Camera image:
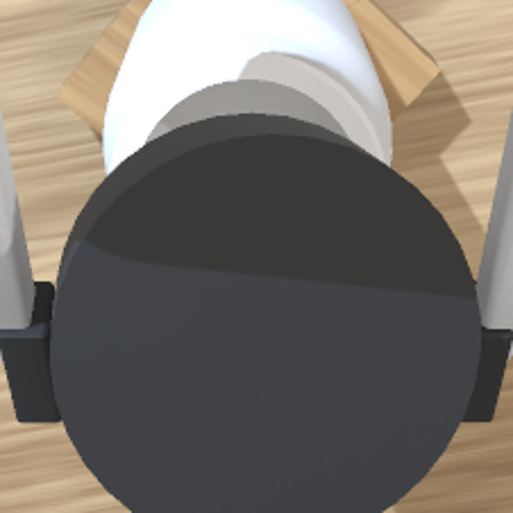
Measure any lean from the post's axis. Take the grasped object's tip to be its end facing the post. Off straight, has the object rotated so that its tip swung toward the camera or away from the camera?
Away from the camera
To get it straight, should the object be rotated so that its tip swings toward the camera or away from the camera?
Toward the camera
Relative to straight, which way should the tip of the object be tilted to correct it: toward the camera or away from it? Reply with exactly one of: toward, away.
toward
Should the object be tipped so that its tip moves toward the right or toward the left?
Its tip should move toward the right.
